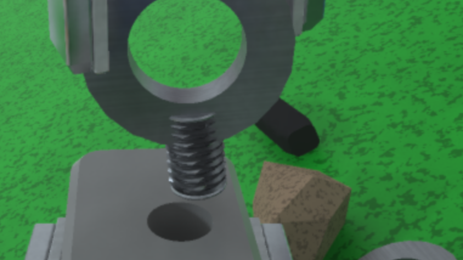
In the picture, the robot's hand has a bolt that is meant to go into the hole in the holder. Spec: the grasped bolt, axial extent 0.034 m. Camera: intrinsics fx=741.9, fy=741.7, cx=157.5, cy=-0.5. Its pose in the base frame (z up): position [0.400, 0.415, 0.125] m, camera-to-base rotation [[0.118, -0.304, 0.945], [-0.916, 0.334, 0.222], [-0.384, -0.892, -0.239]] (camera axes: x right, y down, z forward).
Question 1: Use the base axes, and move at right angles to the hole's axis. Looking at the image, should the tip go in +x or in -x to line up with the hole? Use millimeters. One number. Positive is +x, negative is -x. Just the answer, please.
-2.6

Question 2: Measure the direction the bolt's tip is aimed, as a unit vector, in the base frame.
[0.00, 0.30, -0.95]

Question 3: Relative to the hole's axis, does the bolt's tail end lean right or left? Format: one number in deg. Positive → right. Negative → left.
-5

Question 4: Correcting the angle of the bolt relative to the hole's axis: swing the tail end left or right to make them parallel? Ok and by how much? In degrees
5 degrees right

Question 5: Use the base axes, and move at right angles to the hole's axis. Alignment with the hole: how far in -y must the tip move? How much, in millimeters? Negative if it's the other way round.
-2.0

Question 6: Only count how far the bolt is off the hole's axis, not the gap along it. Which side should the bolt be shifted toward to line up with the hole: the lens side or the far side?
the lens side

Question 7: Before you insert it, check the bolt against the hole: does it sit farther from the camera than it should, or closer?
Farther

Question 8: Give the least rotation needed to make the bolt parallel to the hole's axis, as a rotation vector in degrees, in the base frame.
[5, 0, 0]

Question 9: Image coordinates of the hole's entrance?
(180, 221)

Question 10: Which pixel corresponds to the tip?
(198, 185)

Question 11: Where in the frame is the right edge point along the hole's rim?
(213, 222)

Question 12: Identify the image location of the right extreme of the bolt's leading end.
(226, 183)

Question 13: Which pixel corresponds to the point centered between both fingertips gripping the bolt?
(190, 41)

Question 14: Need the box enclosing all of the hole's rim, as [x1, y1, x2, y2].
[147, 202, 213, 241]

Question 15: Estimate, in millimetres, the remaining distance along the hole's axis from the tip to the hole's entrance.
4.0 mm

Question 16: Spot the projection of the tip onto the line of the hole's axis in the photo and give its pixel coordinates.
(180, 194)

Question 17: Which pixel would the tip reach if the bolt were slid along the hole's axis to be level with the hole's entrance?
(197, 211)
